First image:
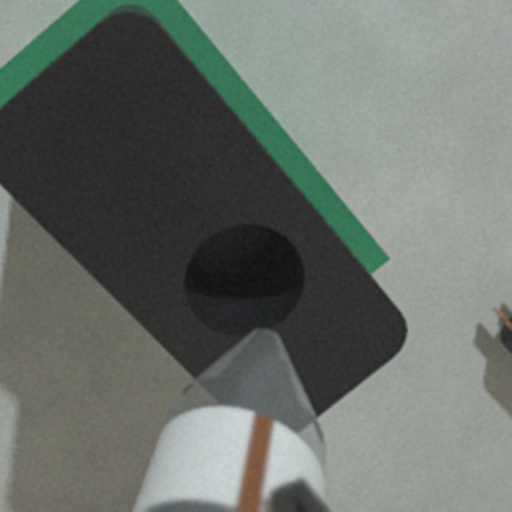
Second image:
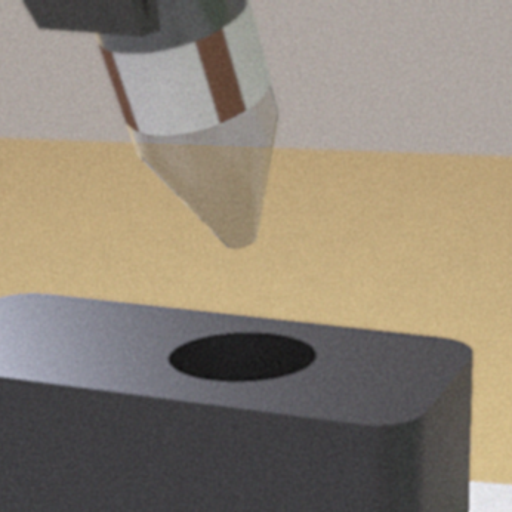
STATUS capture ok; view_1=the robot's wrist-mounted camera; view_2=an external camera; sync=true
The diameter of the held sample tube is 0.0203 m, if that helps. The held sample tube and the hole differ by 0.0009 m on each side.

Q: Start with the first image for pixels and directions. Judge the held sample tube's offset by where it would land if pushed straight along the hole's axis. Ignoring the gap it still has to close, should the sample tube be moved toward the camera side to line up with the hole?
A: Yes
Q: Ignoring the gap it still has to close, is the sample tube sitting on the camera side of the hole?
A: No
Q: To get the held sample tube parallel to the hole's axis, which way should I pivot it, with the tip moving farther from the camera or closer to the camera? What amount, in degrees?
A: 2° farther
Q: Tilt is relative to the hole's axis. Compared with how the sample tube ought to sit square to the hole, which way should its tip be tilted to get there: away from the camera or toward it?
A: Away from the camera
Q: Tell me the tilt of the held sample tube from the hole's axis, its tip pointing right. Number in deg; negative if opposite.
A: 21
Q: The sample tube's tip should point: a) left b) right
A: a
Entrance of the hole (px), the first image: [245, 281]
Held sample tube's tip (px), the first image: [264, 342]
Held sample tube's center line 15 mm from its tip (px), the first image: [248, 419]
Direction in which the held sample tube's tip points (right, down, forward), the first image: [0.22, -0.36, 0.91]
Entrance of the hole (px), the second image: [242, 356]
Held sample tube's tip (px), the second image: [241, 238]
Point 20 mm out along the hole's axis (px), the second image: [238, 224]
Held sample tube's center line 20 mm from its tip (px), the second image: [203, 116]
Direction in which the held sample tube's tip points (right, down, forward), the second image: [0.22, 0.78, 0.59]
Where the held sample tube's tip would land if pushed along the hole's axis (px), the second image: [244, 357]
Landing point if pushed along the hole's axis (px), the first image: [244, 286]
